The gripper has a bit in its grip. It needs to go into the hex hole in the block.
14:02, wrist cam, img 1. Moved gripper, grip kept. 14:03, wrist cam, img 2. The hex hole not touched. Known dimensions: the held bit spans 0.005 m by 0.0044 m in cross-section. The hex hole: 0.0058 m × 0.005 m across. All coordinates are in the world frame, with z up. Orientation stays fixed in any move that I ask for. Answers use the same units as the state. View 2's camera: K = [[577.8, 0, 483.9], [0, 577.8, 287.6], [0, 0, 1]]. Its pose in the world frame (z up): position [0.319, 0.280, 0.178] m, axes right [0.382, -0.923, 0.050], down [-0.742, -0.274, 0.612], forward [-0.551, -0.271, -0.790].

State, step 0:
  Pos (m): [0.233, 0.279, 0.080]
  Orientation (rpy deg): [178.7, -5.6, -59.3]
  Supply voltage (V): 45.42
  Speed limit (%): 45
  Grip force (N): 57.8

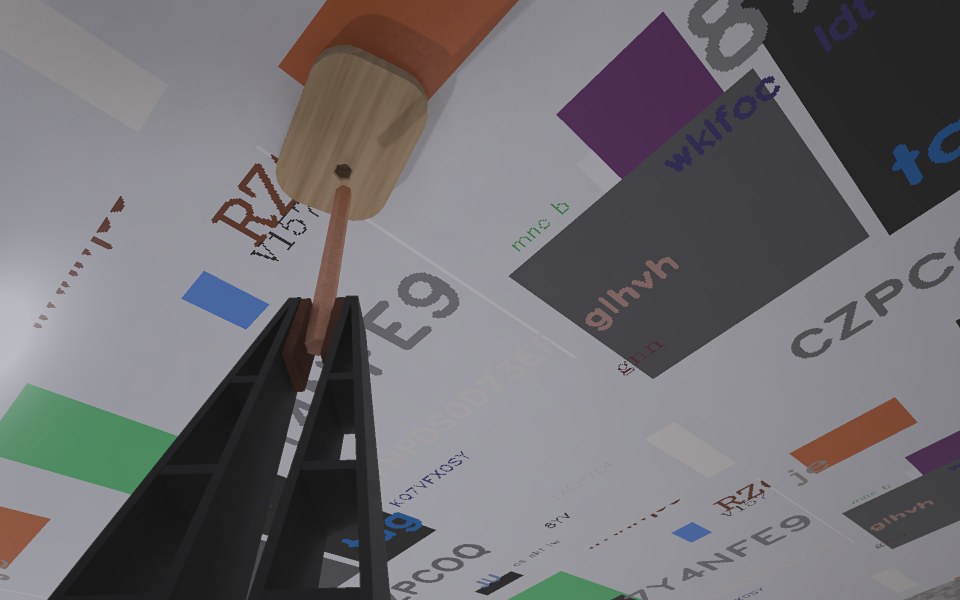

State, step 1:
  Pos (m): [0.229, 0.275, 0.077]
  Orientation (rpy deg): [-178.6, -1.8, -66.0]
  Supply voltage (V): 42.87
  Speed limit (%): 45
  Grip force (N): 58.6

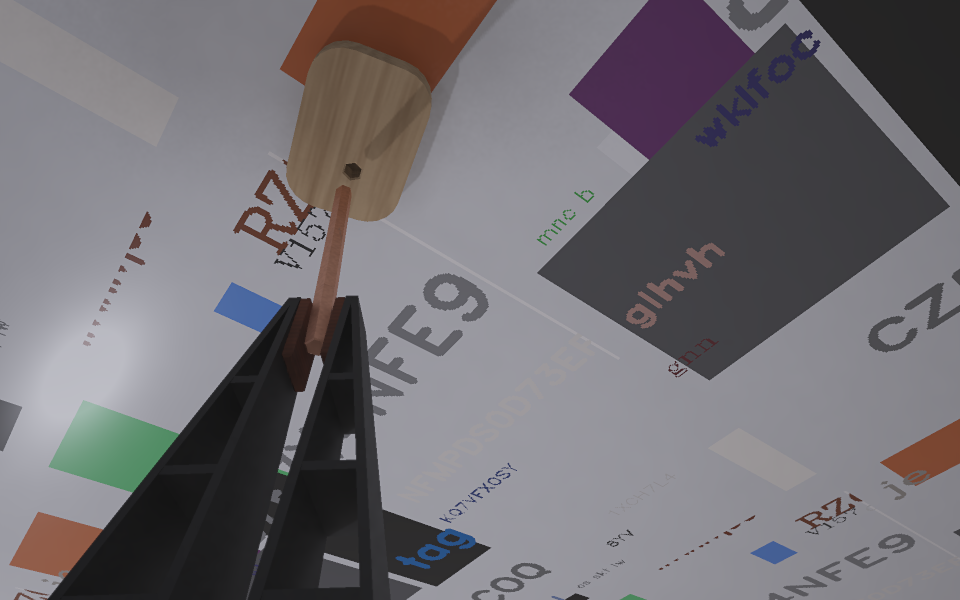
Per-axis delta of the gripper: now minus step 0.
[-0.004, -0.004, -0.003]

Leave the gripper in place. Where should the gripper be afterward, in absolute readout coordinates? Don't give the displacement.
[0.229, 0.275, 0.077]

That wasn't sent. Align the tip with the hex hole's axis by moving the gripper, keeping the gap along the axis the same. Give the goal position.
[0.233, 0.274, 0.077]
